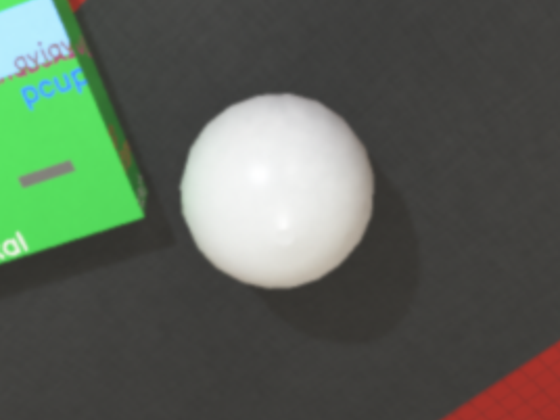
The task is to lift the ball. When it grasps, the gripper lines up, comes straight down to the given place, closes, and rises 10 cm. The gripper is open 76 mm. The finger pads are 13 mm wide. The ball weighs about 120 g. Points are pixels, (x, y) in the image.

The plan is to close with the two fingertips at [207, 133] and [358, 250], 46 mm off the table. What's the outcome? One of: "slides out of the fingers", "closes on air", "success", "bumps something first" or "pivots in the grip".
success
